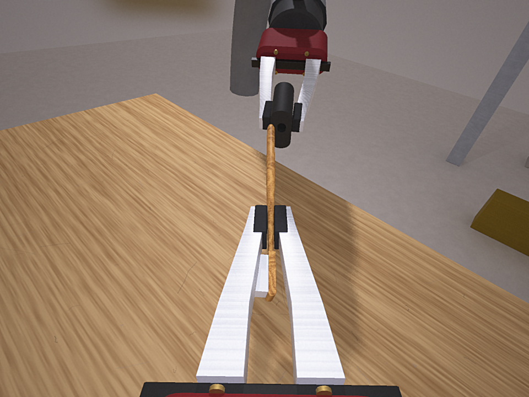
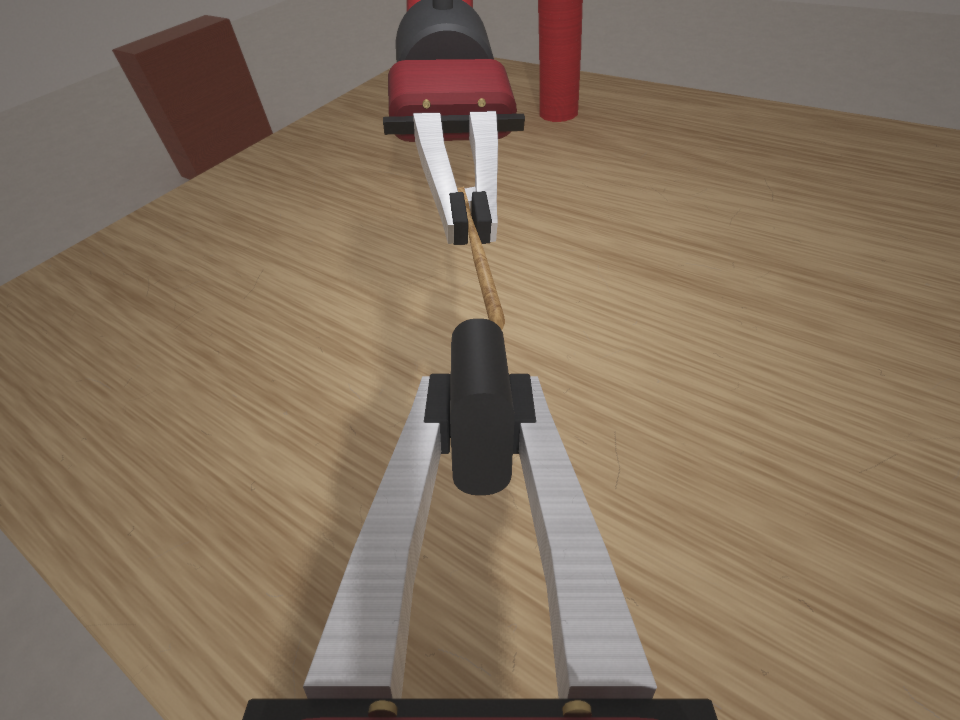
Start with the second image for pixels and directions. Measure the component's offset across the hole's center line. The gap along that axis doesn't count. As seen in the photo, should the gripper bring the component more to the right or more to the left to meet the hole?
It should bring it more to the left.

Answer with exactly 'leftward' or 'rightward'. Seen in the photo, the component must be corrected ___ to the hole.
leftward

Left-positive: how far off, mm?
-9.4 mm

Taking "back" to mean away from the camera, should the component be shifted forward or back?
back

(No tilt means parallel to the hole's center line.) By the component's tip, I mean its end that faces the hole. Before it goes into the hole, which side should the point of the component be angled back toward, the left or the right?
It should be angled back toward the left.

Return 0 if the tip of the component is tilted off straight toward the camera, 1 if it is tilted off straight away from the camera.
1

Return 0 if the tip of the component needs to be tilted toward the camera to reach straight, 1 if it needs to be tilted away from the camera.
0
